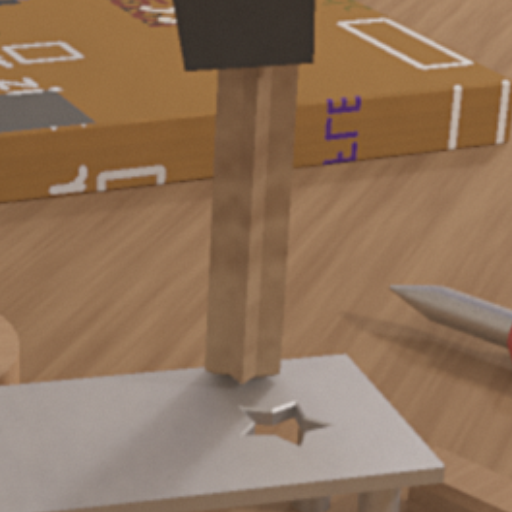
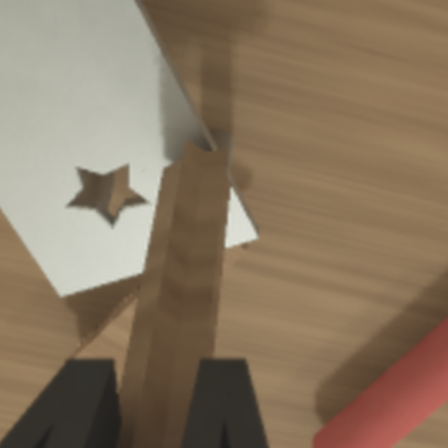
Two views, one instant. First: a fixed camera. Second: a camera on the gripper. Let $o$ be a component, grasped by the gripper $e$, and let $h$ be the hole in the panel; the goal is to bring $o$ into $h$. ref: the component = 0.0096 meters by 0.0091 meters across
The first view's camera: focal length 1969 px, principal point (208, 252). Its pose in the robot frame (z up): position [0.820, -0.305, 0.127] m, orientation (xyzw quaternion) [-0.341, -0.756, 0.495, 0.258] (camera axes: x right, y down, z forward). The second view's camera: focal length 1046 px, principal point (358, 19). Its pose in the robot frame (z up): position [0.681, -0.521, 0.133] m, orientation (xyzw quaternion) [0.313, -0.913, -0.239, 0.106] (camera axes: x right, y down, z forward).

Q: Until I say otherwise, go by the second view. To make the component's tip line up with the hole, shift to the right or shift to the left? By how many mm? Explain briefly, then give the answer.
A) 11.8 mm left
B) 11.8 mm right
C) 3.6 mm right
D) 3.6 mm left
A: Tip at (200, 164), hole at (106, 194)
Gap along the axis ≈ 0.2 mm
Pushed straight in, it lands at (200, 163)
Its miss has a component of 86.7 px to the right
Scale that way ≈ 7.36 px/mm
Offset = 86.7 / 7.36 = 11.8 mm
So: A
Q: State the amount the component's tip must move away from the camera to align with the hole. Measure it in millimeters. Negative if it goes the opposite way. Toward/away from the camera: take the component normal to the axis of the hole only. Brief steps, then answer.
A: The second view: tip at (200, 164), hole at (106, 194)
The first view: tip at (242, 370), hole at (282, 422)
Let g be the gap along the axis, d the offset away from the second view's camera, and s the offset to the right in the second view
s ≈ 11.8 mm
In the second view it looks -6.5 mm out along the axis: 0.65 g + 0.76 d - 0.05 s = -6.5
In the first view it looks 6.1 mm out along the axis: 0.89 g - 0.09 d + 0.44 s = 6.1
Solving: g = 0.2 mm, d = -8.0 mm
So: 8.0
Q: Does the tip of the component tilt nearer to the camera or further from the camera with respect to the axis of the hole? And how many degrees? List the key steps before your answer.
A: If it were straight, the component would be seen about 38° from end-on
It's seen about 38° from end-on
Its back end leans 38 - 38 = 0°
So: 0°
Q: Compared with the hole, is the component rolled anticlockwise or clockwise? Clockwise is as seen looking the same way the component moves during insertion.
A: clockwise
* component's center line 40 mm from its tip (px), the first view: (258, 67)
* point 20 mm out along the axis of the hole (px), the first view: (293, 269)
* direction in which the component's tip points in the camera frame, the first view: [-0.04, 0.92, 0.38]
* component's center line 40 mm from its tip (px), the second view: (165, 402)
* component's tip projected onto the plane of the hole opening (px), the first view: (242, 372)
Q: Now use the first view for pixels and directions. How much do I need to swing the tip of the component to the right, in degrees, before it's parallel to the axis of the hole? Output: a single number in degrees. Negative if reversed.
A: -1
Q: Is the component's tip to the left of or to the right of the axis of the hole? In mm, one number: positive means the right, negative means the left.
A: -5.4
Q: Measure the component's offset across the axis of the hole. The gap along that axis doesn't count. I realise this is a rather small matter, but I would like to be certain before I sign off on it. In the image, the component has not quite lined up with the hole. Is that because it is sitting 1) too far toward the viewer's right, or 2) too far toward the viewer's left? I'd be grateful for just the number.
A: 2
